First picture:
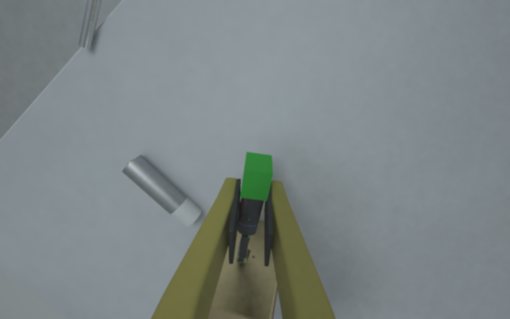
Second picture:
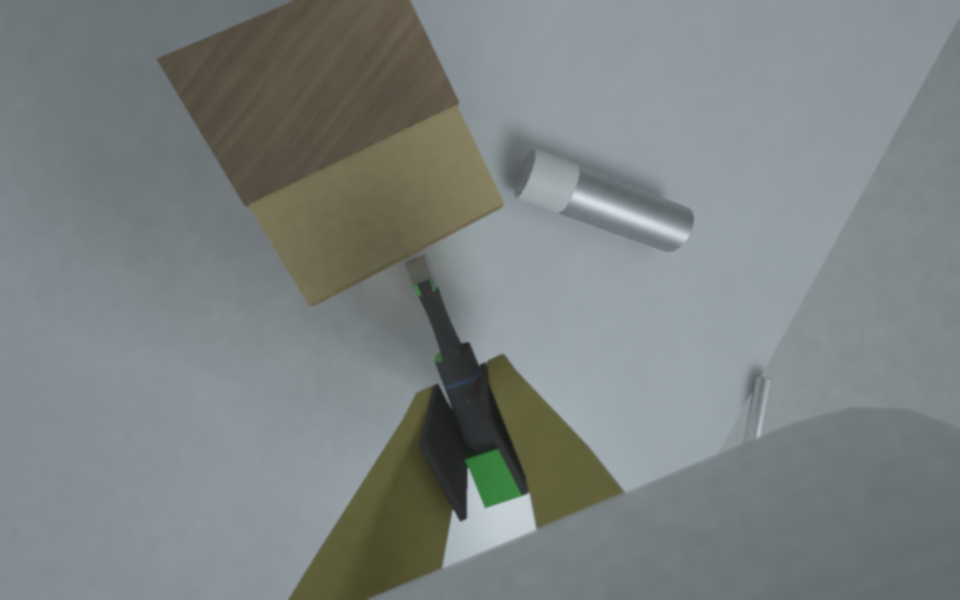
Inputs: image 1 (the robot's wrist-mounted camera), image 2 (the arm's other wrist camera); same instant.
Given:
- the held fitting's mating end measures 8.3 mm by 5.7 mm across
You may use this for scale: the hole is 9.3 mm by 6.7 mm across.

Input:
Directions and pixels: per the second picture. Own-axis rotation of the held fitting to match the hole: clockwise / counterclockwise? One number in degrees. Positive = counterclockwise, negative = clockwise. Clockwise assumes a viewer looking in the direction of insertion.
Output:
-12
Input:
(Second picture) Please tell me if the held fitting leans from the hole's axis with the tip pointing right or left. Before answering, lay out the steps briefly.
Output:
Tip at (416, 258)
50 mm back along its center line: (477, 416)
If it were straight, that would be at (496, 407)
The difference has a component of 20.4 px left
At about 3.38 px/mm, that's 20.4 / 3.38 = 6.0 mm
Its tail end leans asin(6.0 / 50) = 7° that way, so its tip points right
Answer: right
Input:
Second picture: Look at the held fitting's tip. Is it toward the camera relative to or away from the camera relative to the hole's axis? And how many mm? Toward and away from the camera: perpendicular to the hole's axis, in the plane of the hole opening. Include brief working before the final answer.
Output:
The second picture: tip at (416, 258), hole at (410, 252)
The first picture: tip at (241, 257), hole at (243, 254)
Let g be the gap along the axis, d the offset away from the second picture's camera, and s the offset to the right in the second picture
s ≈ 0.6 mm
In the second picture it looks 2.1 mm out along the axis: 1.0 g - 0.02 d = 2.1
In the first picture it looks -1.5 mm out along the axis: 0.6 g + 0.78 d + 0.19 s = -1.5
Solving: g = 2.0 mm, d = -3.6 mm
Answer: toward, 3.6 mm
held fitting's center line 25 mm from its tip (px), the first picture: (246, 231)
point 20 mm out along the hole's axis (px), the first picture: (243, 233)
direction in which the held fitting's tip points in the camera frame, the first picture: [-0.13, 0.84, 0.52]
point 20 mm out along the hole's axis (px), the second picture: (443, 313)
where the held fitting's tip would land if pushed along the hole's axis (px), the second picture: (412, 251)
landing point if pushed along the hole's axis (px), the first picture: (241, 259)
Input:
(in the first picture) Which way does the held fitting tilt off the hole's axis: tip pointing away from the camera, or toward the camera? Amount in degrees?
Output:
away, 2°
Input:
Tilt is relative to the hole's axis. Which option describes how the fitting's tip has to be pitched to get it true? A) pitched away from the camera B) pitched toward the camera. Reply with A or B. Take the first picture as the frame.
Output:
B
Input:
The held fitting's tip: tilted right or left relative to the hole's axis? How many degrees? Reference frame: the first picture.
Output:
left, 7°
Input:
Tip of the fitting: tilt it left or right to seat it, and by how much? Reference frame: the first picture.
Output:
Right by 7°
